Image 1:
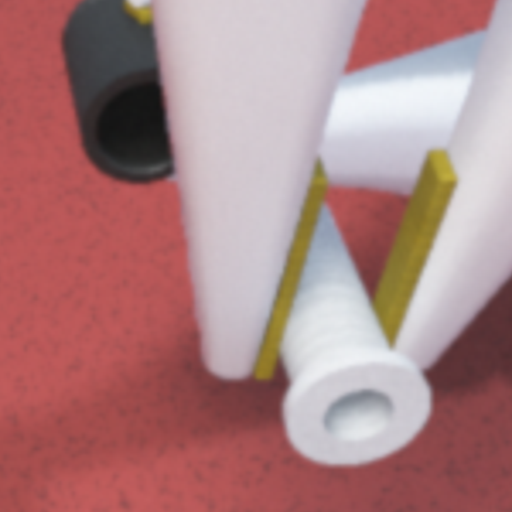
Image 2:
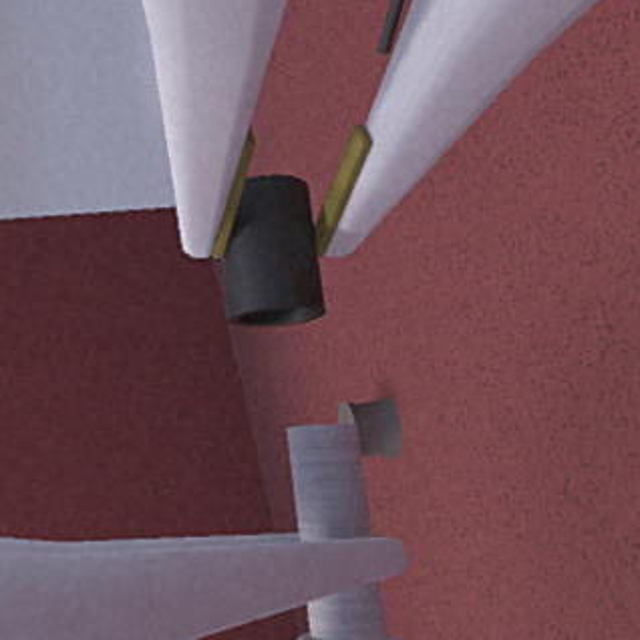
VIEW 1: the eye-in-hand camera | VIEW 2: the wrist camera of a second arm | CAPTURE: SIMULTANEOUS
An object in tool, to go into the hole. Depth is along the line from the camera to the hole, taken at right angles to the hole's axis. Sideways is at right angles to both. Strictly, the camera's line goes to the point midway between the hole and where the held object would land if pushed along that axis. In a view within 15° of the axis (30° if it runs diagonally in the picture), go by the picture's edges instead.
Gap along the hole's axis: 2.14 cm
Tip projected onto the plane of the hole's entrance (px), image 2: (304, 299)
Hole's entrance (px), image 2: (276, 317)
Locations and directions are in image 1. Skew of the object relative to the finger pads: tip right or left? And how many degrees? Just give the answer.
0°
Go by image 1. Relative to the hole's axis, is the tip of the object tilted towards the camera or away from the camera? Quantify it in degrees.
0°
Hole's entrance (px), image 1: (146, 128)
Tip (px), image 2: (321, 427)
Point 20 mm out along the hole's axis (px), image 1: (171, 215)
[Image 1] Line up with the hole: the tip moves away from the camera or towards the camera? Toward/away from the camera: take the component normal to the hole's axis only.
Towards
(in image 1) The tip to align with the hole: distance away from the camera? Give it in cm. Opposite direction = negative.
-0.65
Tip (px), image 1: (285, 227)
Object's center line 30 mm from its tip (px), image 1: (350, 394)
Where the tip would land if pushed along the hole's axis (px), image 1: (249, 134)
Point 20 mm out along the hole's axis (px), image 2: (289, 426)
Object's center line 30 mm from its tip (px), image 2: (347, 630)
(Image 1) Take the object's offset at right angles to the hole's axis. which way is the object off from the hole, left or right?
right
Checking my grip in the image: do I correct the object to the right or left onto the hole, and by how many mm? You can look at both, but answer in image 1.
Left, 12.3 mm
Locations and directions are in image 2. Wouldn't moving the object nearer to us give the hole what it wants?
No
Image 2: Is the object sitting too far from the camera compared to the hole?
No
